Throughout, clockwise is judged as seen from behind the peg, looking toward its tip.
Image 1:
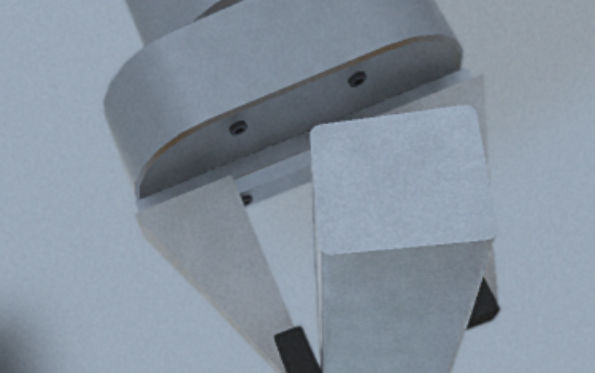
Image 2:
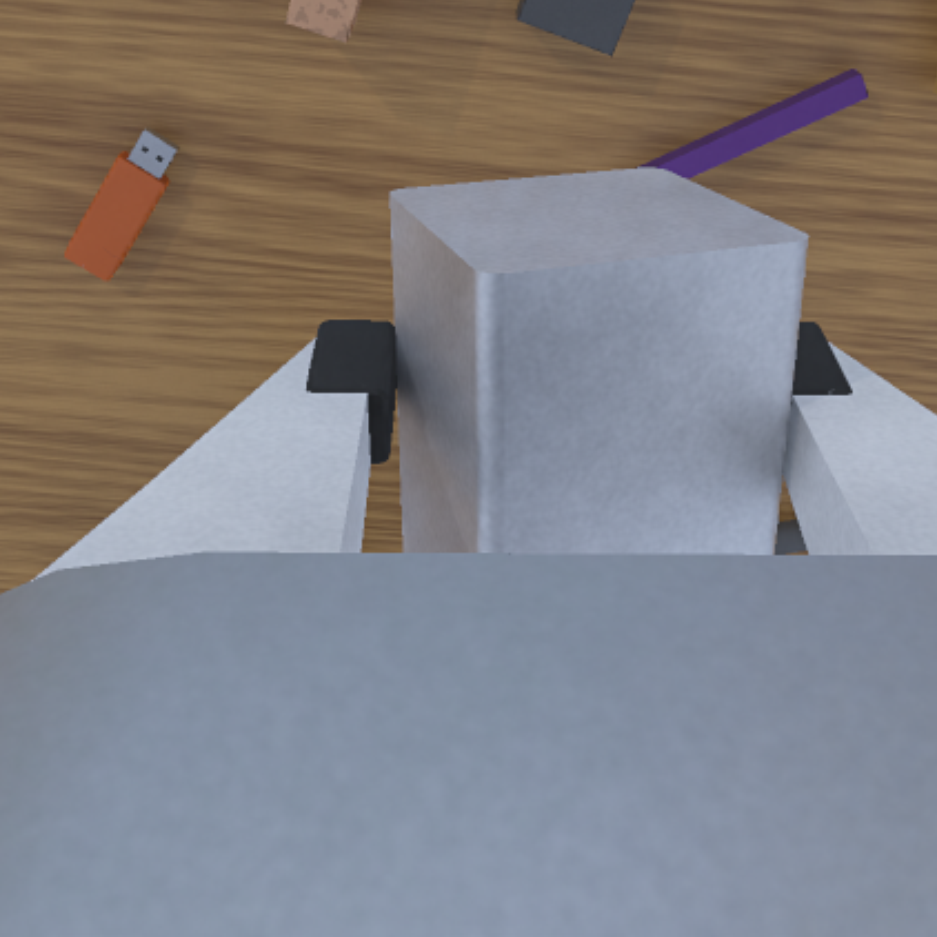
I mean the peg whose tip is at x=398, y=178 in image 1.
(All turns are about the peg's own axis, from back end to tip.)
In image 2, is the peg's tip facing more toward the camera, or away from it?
Away
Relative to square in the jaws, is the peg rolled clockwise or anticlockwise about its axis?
Anticlockwise
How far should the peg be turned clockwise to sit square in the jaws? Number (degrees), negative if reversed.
18
